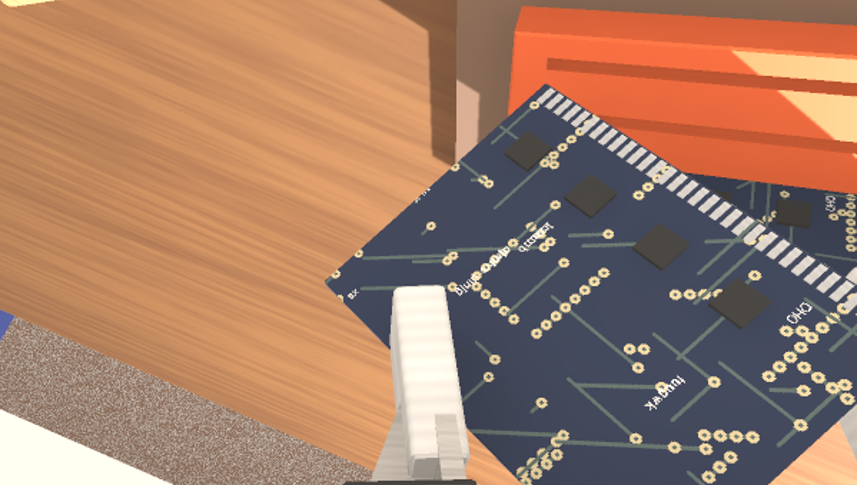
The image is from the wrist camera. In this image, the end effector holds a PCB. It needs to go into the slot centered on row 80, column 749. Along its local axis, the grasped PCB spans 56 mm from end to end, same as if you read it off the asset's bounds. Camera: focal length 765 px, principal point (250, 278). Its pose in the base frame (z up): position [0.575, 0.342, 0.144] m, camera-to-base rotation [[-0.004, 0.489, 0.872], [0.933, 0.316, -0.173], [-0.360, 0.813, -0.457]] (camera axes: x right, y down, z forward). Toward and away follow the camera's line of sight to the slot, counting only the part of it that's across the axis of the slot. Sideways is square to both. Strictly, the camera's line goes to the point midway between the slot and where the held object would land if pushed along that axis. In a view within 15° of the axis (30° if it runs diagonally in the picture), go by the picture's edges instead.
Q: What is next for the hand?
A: Swing the PCB's tail end 35° right and 6° towards the camera, pivoting on its leading end. Shift the PCB 4 mm right and 5 mm away from the camera. Then guide it straight in.
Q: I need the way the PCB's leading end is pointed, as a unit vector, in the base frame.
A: [-0.31, 0.48, -0.82]
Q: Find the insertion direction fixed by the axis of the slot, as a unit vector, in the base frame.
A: [0.00, 0.00, -1.00]
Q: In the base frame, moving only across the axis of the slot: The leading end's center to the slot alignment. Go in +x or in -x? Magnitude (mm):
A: 3 mm +x
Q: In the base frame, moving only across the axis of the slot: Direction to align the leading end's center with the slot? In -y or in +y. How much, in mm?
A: 6 mm +y
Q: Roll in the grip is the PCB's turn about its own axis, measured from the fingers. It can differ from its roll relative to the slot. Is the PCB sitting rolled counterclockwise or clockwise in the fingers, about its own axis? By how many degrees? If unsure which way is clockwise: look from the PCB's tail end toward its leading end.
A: 21° counterclockwise
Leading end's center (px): (711, 192)
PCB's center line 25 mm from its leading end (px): (598, 294)
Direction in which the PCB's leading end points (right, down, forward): [0.75, -0.67, 0.02]
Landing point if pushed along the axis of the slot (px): (725, 62)
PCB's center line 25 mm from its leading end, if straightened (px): (697, 320)
